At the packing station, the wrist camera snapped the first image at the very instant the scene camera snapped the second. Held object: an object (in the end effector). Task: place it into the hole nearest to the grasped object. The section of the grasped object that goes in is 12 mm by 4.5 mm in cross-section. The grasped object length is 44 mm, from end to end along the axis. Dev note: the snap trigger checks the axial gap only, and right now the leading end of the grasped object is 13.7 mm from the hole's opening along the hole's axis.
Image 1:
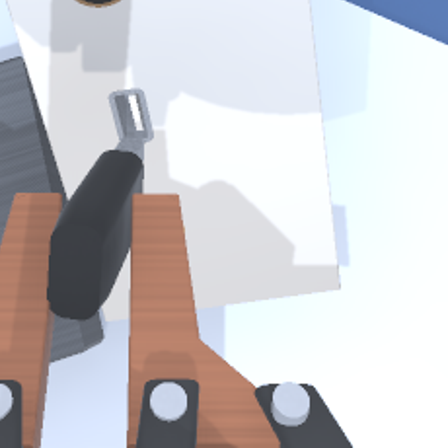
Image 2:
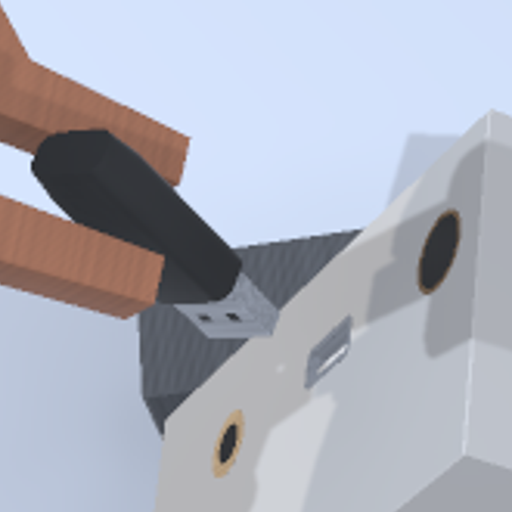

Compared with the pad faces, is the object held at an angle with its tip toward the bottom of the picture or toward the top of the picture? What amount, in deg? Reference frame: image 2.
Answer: Down, 10°

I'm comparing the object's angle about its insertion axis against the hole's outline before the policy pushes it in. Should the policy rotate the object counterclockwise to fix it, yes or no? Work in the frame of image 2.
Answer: Yes.

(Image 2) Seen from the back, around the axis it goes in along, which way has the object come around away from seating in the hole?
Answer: Clockwise

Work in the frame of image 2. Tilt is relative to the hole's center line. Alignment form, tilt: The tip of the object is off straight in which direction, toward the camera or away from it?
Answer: The tip is off straight by 24° away from the camera.

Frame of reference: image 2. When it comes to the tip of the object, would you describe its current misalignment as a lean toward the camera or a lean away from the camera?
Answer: Away
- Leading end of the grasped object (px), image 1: (131, 169)
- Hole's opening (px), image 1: (131, 117)
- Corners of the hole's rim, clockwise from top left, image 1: (113, 96), (138, 92), (148, 137), (125, 140)
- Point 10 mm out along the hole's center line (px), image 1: (131, 154)
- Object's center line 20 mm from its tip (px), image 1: (110, 208)
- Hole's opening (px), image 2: (328, 352)
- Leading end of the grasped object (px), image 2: (245, 326)
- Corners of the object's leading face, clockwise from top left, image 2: (218, 314), (282, 312), (272, 337), (209, 339)
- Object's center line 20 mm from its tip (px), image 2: (169, 250)
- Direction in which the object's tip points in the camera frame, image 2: [0.42, 0.51, 0.75]
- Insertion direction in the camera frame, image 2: [0.82, 0.28, 0.49]
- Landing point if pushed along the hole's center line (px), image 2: (327, 353)
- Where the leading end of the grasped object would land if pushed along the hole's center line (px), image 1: (131, 117)
